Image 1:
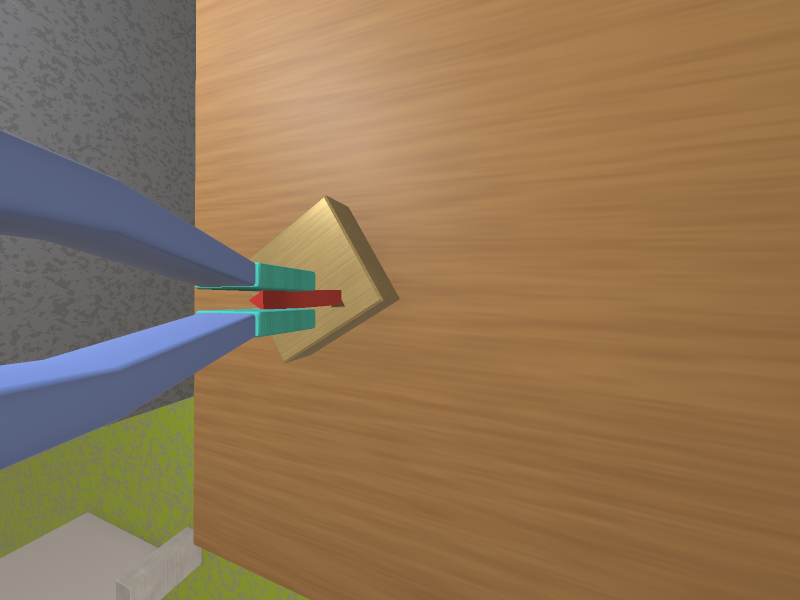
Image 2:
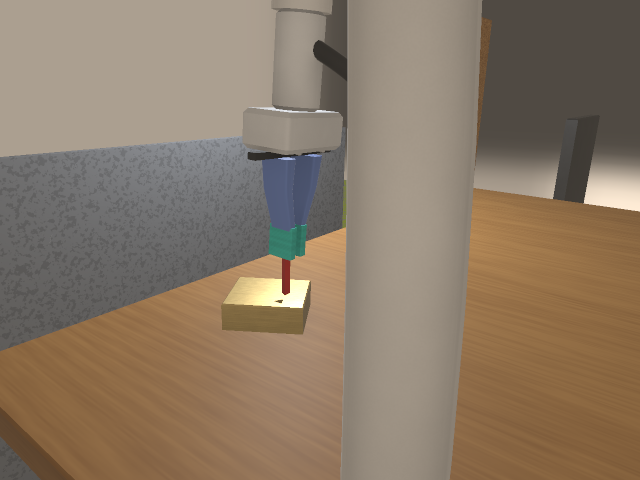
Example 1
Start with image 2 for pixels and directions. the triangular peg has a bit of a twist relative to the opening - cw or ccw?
cw
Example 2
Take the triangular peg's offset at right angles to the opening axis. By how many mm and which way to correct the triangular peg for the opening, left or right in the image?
6 mm left
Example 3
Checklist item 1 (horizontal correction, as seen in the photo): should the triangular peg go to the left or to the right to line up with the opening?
Left
